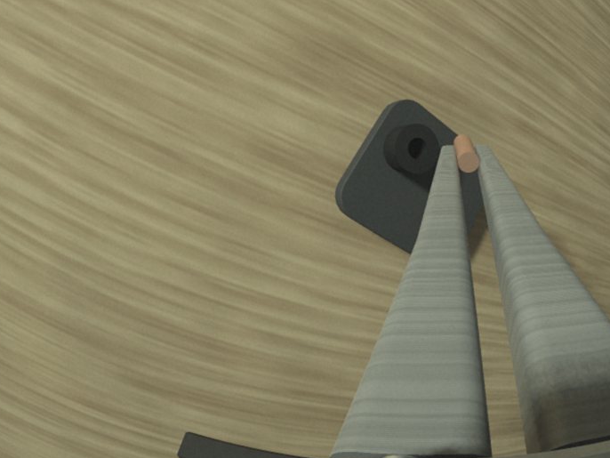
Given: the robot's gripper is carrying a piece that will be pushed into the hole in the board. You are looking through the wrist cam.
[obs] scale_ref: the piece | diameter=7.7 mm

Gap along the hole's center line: 18 mm
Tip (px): (462, 143)
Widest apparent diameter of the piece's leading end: 18 px
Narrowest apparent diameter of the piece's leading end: 17 px
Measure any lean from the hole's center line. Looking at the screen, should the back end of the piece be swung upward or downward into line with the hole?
upward
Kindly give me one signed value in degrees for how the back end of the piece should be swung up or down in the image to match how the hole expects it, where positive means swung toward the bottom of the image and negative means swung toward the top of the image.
-13.7°
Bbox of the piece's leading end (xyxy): [453, 134, 471, 151]
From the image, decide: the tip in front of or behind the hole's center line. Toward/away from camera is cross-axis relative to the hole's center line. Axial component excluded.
Behind
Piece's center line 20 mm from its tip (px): (466, 155)
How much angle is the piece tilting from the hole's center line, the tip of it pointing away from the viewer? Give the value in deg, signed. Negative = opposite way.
31.2
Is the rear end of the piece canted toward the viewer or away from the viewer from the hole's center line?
Toward
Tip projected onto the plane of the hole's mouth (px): (441, 144)
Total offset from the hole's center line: 13 mm
